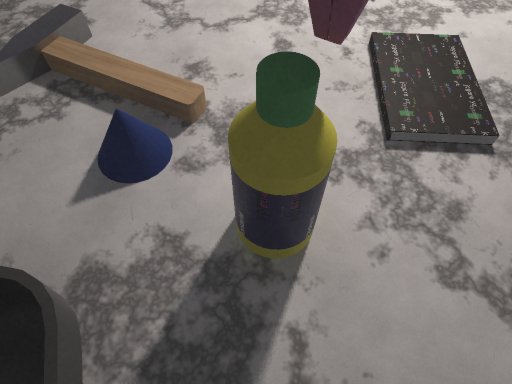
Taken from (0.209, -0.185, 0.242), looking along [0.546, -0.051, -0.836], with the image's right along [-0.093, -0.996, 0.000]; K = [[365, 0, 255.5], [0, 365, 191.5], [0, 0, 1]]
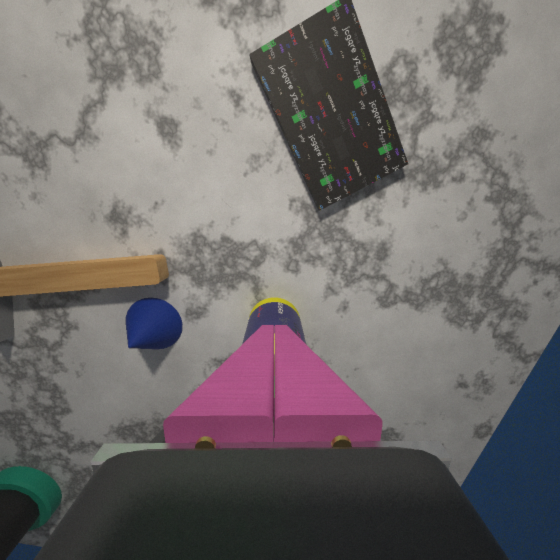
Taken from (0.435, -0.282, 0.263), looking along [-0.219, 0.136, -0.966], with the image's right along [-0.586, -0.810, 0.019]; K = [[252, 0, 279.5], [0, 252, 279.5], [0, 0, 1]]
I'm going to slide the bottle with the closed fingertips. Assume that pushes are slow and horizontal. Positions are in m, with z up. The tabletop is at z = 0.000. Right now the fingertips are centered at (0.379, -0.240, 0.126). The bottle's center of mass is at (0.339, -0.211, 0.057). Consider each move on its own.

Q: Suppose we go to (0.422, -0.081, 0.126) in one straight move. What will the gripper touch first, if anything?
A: Nothing

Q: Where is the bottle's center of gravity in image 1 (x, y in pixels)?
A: (278, 178)

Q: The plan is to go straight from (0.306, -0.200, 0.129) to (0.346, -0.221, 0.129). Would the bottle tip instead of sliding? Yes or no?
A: Yes
